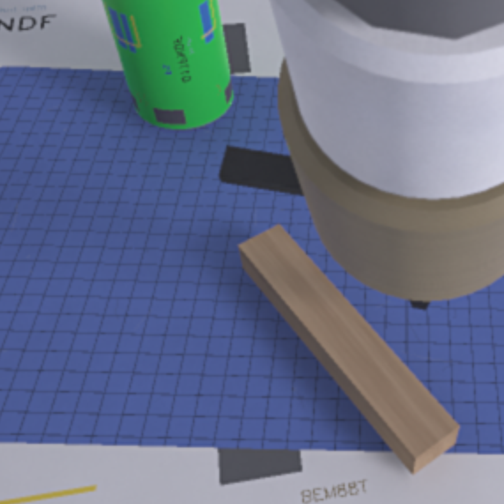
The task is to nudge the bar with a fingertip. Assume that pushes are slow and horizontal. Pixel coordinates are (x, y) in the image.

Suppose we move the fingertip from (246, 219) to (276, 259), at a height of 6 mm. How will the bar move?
It slides along with almost no turn.
